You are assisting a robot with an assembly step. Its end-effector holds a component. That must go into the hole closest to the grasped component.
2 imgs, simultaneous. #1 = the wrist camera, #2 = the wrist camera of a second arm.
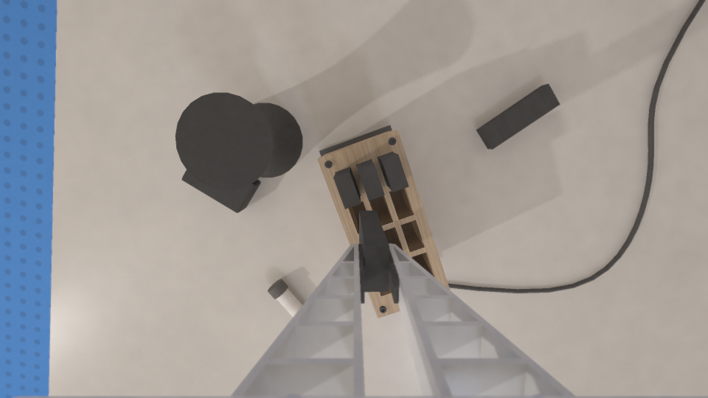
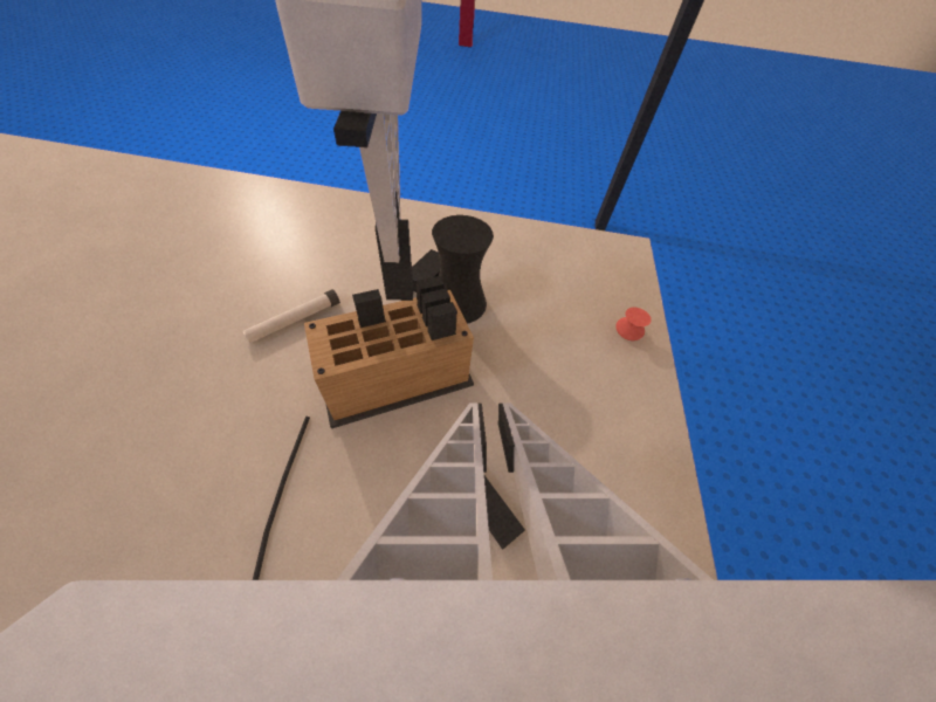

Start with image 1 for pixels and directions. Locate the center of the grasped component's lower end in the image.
x=367, y=226
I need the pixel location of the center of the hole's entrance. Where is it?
x=360, y=217
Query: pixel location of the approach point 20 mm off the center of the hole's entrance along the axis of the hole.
x=361, y=226
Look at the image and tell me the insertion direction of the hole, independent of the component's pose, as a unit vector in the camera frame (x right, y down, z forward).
[0.00, -0.19, 0.98]
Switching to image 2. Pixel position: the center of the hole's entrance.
x=401, y=313
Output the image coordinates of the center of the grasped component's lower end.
x=400, y=295
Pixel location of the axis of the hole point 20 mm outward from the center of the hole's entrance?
x=399, y=295
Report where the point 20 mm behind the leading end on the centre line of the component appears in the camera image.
x=397, y=275
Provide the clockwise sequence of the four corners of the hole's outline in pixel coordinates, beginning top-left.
x=387, y=311, x=412, y=305, x=415, y=315, x=391, y=320
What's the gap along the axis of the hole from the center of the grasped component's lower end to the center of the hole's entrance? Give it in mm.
23.3 mm
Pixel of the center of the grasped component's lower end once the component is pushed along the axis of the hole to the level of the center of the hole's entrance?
x=402, y=316
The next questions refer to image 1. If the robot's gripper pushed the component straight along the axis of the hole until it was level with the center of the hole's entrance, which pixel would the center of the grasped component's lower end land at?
x=365, y=216
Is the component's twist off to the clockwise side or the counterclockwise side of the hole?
clockwise
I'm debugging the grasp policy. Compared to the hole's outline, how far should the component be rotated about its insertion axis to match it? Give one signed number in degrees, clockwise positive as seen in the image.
-20°
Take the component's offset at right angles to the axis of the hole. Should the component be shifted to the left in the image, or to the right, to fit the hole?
It should be shifted to the left.
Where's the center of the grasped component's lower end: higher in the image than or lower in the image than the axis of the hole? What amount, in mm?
higher, 0.7 mm
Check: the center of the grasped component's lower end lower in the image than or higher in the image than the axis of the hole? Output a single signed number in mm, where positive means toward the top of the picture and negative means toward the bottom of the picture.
0.7
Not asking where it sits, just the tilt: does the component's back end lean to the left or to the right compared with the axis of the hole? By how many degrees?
right, 1°
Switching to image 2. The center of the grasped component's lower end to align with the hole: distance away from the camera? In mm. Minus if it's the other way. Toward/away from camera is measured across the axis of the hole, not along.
3.7
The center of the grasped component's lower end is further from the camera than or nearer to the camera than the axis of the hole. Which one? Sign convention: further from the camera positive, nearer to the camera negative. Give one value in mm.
-3.7
